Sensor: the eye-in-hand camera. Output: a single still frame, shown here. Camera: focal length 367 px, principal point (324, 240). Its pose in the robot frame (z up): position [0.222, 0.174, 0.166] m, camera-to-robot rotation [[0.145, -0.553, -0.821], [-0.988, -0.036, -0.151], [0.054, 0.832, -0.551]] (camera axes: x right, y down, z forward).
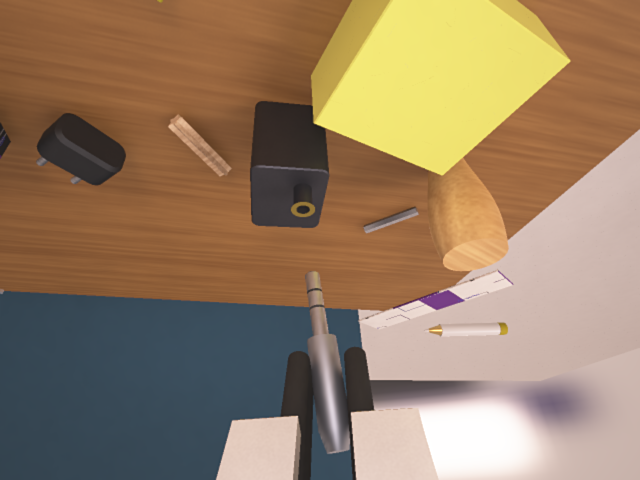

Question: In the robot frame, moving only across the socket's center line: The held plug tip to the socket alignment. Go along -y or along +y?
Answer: +y

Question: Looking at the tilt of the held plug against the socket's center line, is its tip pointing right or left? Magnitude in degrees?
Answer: Left, 5°

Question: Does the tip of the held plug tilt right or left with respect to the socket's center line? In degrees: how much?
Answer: Left, 5°

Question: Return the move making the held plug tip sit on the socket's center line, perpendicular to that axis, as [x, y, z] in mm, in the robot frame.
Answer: [-0.6, 3.0, 0.0]

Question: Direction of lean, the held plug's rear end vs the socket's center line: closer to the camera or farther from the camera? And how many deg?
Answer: Closer, 1°

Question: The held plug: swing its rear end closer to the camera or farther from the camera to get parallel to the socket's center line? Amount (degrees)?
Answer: Farther, 1°

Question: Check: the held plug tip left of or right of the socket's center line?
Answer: Right

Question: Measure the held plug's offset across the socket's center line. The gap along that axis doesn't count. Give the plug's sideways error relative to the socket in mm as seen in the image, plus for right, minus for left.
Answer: +3 mm

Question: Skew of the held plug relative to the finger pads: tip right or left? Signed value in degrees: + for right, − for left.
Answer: -6

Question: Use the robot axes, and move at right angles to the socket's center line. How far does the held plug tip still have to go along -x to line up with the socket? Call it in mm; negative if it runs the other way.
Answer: 1

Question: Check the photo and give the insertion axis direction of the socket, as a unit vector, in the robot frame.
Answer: [0.00, 0.00, -1.00]
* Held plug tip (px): (311, 273)
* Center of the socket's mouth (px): (303, 209)
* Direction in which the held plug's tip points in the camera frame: [-0.15, -0.82, 0.56]
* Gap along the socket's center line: 36 mm
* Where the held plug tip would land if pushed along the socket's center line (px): (309, 209)
